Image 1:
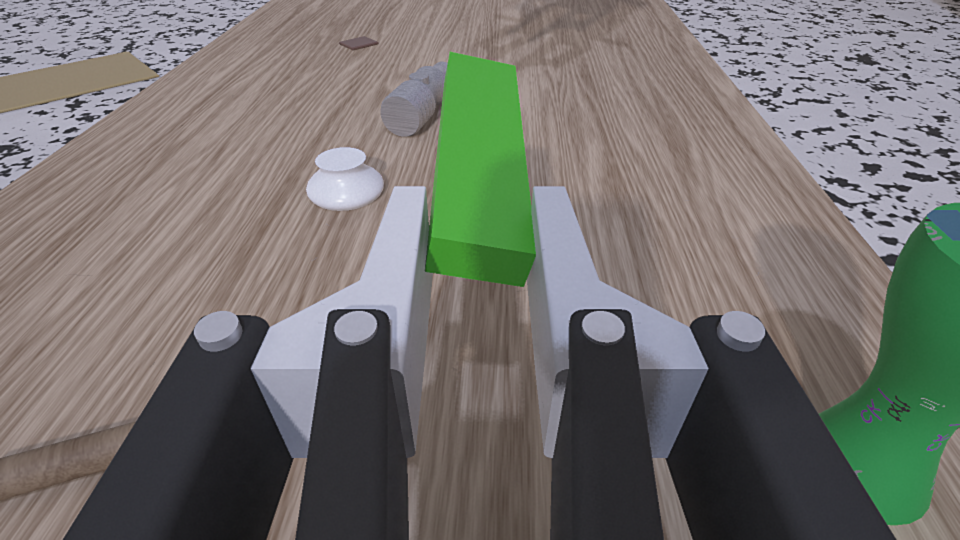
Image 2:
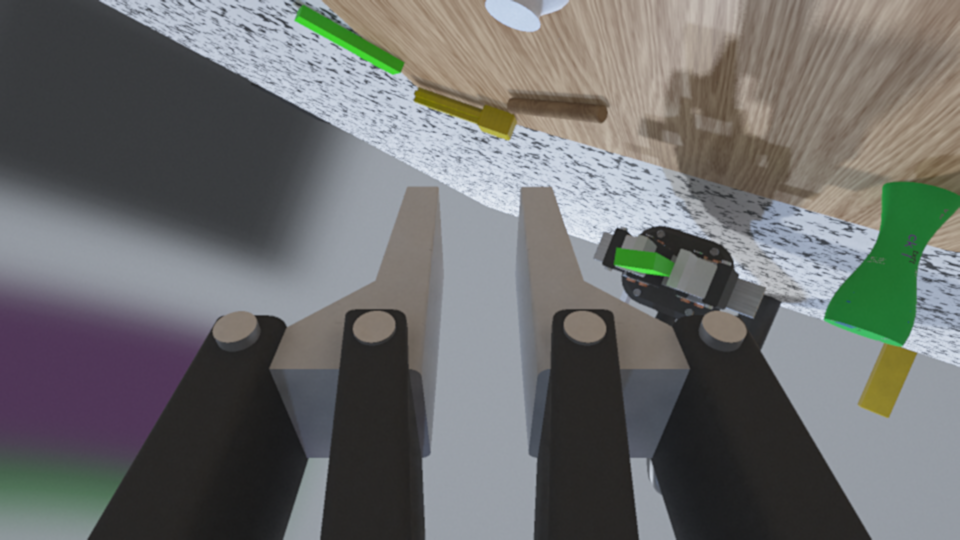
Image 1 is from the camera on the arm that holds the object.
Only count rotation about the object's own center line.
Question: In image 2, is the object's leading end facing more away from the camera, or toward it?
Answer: Toward

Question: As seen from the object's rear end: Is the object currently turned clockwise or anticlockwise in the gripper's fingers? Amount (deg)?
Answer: Clockwise, 12°

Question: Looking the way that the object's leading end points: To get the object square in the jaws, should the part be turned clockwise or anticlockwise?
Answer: Anticlockwise

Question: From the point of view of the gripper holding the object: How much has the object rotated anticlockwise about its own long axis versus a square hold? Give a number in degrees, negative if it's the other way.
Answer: -12

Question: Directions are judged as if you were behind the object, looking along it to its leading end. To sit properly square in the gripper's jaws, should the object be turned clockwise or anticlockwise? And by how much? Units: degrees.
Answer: Anticlockwise, 12°
